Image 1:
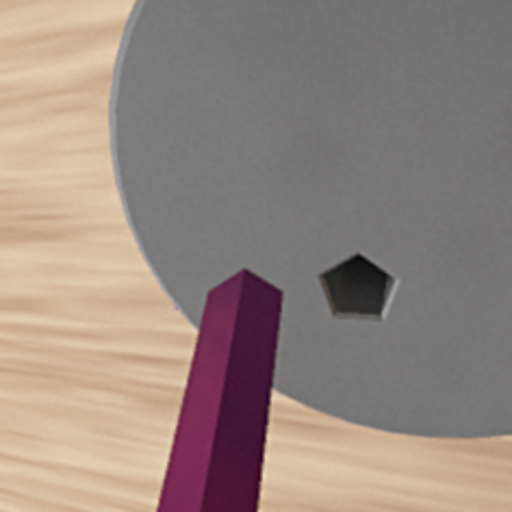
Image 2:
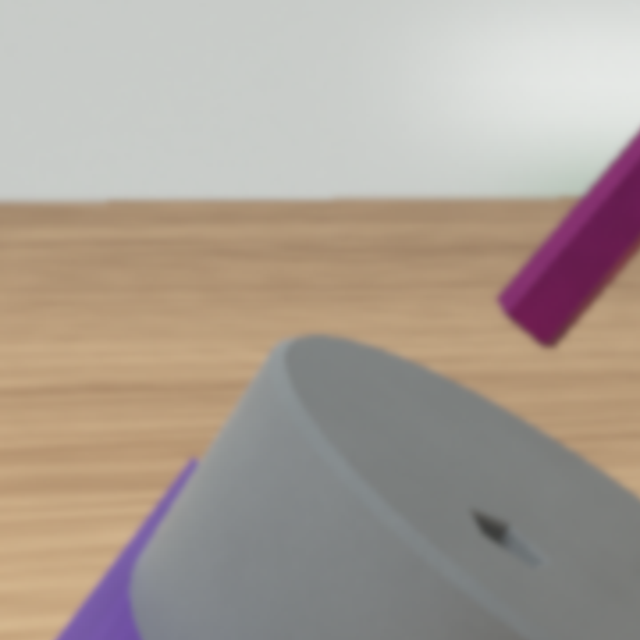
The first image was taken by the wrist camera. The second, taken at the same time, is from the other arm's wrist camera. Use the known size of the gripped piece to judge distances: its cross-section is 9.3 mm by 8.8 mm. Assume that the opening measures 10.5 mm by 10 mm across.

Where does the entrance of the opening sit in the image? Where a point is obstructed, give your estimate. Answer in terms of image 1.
x=358, y=289
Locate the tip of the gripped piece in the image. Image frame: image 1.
x=246, y=302
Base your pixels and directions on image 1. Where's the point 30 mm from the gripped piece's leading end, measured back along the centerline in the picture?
x=216, y=472
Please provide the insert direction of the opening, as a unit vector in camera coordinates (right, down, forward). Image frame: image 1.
[0.10, -0.34, 0.94]
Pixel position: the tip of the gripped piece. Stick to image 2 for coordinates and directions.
x=524, y=326
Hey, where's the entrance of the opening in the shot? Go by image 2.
x=509, y=539
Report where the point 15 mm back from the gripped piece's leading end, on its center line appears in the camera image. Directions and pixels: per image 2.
x=608, y=228
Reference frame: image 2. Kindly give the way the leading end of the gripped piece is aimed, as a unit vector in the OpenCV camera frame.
[-0.64, 0.71, 0.29]
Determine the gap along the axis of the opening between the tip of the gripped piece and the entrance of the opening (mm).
20.2 mm
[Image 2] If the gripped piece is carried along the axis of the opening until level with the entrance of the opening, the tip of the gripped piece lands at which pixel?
x=430, y=463
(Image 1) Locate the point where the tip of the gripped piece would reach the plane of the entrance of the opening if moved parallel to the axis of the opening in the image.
x=275, y=223
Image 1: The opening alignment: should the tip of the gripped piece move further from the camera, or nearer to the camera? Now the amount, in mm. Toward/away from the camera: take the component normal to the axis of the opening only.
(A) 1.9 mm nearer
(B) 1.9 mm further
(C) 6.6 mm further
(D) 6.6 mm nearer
C
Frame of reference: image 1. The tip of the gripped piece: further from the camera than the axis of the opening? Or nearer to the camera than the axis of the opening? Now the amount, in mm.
Nearer, 6.6 mm
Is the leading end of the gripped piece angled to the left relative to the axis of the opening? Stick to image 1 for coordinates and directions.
Yes
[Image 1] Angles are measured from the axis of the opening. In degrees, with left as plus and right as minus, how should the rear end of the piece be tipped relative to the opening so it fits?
+6.1°
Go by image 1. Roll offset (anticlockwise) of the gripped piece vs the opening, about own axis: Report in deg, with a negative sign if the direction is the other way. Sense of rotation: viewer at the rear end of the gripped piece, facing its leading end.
0.0
